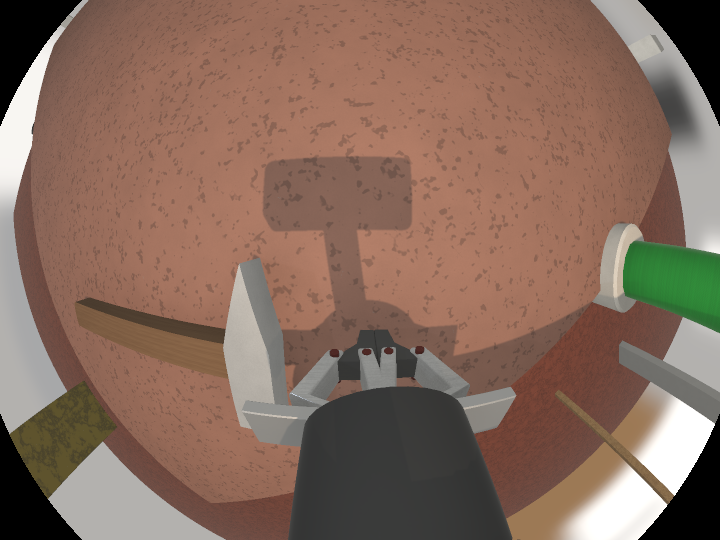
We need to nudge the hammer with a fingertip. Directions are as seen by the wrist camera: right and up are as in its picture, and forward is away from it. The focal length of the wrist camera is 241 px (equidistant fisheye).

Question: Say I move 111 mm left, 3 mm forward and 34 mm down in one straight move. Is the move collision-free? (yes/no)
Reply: no
